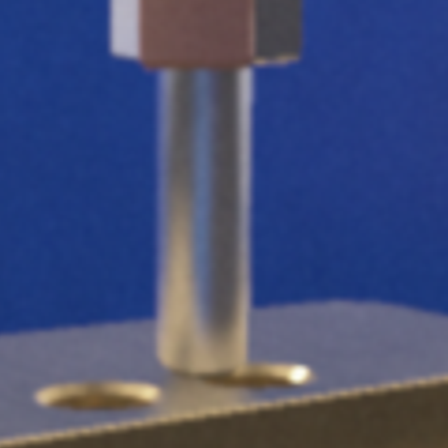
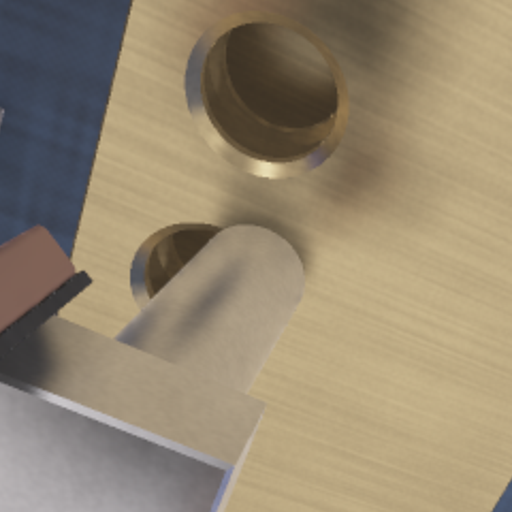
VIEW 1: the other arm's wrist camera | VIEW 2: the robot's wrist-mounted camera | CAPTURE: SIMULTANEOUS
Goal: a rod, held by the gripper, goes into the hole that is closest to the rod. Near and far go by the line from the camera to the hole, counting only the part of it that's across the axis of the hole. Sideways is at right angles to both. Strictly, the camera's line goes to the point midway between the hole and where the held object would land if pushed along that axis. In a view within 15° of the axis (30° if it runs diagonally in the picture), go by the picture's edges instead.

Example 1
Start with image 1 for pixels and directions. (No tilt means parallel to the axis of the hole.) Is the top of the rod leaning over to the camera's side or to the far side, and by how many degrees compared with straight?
To the camera's side, 6 degrees.
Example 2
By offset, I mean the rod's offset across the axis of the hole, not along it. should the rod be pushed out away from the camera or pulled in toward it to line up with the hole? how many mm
pulled in toward the camera, 1.2 mm
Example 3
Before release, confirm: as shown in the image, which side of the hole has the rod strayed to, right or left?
Left
